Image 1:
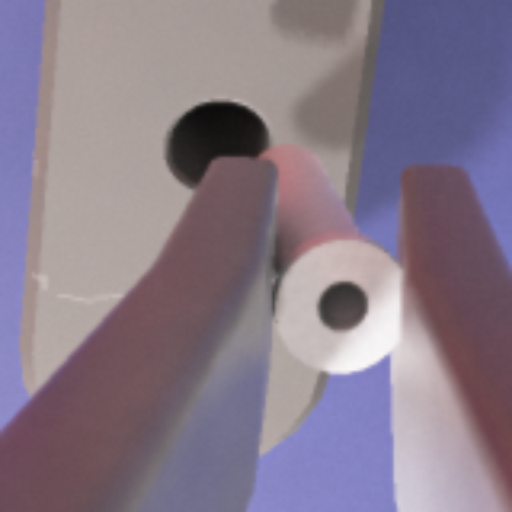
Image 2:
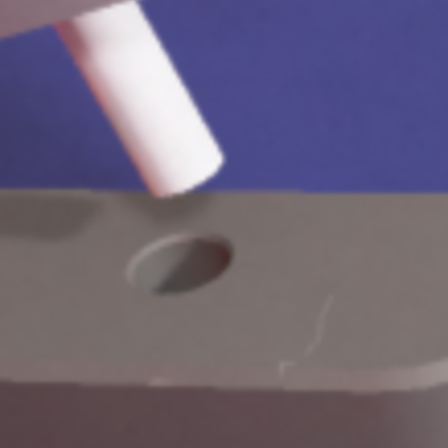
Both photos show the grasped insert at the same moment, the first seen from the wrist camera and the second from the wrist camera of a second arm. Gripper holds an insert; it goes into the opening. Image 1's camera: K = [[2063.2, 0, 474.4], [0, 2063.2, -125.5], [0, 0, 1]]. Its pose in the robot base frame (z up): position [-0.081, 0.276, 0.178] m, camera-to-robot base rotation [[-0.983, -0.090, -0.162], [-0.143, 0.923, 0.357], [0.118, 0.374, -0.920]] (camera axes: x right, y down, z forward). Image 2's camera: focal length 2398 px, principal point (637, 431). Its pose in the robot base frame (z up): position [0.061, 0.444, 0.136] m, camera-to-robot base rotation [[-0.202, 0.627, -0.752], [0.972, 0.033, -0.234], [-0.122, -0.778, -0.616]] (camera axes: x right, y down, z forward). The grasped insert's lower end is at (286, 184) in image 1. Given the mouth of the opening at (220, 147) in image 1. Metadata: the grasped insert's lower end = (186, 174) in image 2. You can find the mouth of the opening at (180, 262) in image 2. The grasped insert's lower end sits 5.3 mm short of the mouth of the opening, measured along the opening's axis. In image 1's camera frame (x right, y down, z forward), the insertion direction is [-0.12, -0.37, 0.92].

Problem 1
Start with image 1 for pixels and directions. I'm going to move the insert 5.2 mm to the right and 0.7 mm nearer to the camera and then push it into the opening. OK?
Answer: Not yet. That move goes the wrong way. Tilt the insert's rear end 5° to the left and 16° further from the camera, pivoting on its leading end. Move the insert 5.2 mm to the left and 0.7 mm nearer to the camera. Then guide it straight in.
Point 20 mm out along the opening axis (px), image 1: (221, 283)
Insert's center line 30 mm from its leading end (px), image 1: (337, 295)
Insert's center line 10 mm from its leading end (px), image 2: (127, 71)
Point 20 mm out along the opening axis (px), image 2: (118, 51)
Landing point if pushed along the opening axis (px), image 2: (201, 227)
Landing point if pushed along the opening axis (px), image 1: (284, 151)
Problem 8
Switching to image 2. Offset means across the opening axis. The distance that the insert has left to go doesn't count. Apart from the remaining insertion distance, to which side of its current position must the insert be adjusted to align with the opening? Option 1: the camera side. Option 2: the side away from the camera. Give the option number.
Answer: 1
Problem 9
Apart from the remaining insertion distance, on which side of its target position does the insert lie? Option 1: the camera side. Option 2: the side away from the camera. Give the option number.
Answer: 2
